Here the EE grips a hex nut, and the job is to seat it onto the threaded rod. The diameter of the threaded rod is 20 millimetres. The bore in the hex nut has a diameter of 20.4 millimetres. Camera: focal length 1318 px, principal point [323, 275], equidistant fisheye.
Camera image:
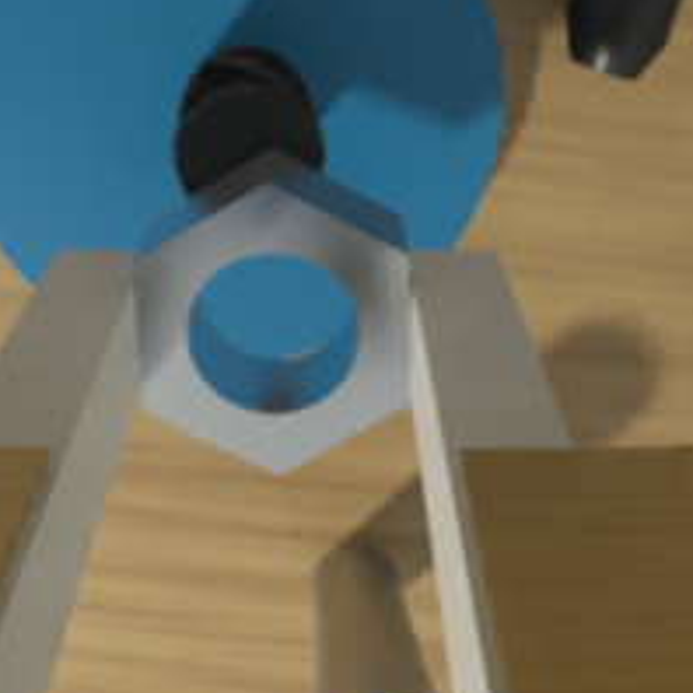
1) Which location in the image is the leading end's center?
[277, 286]
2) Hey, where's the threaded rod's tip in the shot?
[249, 159]
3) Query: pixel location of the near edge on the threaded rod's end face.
[243, 90]
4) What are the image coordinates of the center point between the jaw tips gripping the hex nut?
[277, 299]
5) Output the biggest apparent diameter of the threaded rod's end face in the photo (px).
142 px
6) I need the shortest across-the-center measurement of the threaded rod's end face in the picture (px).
136 px
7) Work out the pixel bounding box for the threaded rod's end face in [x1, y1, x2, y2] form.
[178, 90, 319, 226]
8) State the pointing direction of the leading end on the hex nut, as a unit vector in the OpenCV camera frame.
[0.00, -0.33, 0.94]
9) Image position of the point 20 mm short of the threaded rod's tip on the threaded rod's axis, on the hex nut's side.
[252, 202]
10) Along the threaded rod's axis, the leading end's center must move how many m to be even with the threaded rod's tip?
Can't tell exactly when looking along the axis: roughly 0.000 to 0.010 m. A side view would settle it.
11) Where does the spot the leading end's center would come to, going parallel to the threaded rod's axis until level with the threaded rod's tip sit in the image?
[276, 278]
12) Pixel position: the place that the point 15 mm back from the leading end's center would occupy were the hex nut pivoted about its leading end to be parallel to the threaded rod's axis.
[282, 329]
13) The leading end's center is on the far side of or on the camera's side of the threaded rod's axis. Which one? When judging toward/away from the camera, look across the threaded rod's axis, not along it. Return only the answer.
far side
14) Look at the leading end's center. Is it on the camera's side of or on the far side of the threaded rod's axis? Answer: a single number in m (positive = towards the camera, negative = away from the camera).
-0.016
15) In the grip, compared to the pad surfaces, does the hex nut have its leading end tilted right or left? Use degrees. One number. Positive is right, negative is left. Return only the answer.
0
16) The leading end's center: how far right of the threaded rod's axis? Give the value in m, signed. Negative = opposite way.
0.002
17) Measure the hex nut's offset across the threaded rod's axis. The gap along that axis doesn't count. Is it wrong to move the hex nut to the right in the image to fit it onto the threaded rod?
Yes
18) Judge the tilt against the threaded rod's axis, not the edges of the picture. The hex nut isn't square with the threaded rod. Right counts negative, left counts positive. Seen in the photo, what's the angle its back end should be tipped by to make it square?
-4°
